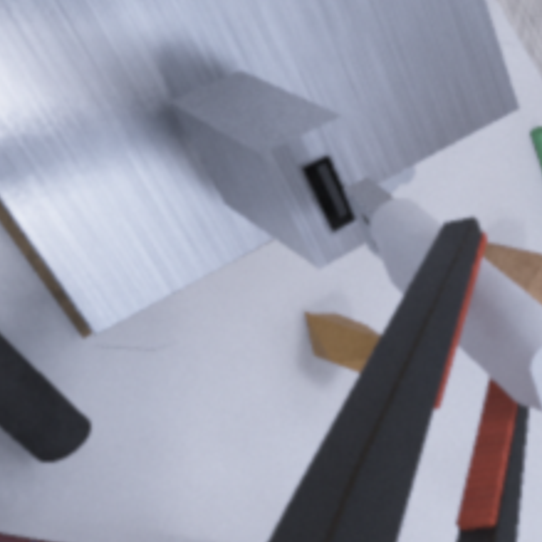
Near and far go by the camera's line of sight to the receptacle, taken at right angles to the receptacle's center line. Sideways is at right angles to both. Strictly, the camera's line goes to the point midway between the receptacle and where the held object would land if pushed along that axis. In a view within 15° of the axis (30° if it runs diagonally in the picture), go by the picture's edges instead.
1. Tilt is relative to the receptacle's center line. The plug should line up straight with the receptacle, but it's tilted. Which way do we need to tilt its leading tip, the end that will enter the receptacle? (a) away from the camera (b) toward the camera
a

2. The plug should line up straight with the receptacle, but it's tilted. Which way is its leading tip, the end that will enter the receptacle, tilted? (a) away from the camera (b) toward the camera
b

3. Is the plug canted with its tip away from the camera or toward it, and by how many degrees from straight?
Tip toward the camera, 3.1°

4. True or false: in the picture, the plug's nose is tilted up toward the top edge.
True
